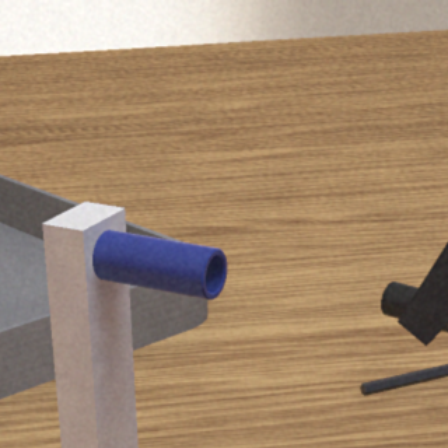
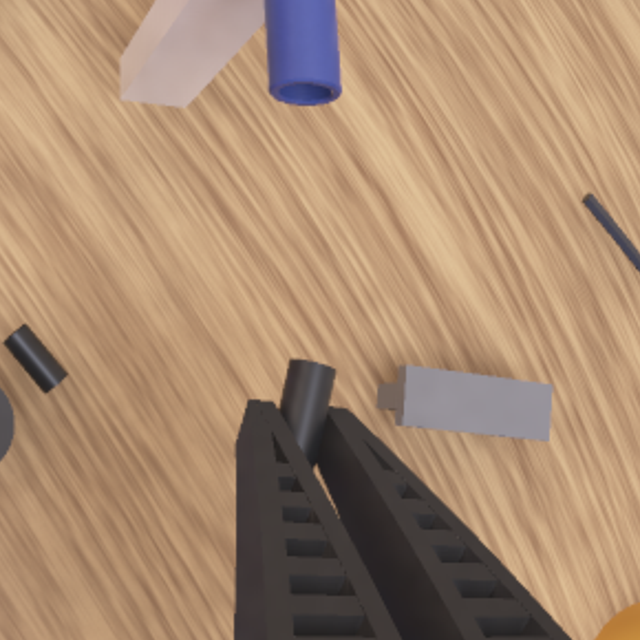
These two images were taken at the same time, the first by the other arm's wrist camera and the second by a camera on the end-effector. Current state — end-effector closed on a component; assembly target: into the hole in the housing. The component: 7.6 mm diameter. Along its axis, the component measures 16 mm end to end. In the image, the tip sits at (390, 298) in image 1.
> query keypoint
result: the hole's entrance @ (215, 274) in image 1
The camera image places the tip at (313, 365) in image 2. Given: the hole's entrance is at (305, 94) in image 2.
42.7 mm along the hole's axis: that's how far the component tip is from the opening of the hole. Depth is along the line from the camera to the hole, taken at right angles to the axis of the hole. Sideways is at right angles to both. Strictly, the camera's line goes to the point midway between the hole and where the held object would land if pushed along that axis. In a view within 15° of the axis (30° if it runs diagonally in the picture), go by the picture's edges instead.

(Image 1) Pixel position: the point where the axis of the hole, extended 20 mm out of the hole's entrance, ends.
(293, 288)

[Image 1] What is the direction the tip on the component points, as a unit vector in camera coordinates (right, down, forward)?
[-0.76, -0.28, 0.58]

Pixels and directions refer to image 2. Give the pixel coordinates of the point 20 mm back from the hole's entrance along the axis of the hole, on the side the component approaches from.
(307, 217)

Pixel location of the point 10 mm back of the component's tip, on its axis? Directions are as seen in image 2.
(298, 430)

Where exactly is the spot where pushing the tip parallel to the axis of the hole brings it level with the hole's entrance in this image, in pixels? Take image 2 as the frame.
(313, 92)

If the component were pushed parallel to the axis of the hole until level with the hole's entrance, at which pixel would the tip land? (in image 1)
(217, 267)

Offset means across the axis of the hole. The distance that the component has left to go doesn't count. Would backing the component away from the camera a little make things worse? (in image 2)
No

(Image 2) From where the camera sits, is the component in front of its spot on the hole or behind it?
in front

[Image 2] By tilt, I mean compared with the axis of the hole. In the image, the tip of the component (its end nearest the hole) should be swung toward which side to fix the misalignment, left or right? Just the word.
left

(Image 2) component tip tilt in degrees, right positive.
9

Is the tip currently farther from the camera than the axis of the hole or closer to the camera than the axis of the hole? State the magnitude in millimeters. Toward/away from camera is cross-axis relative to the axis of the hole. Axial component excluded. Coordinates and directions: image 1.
Farther, 0.3 mm

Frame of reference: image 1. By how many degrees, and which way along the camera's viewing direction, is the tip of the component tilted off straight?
9° away from the camera

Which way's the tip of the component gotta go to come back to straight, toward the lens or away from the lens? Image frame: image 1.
Toward

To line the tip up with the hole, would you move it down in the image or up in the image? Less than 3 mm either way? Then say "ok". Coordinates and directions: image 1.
ok
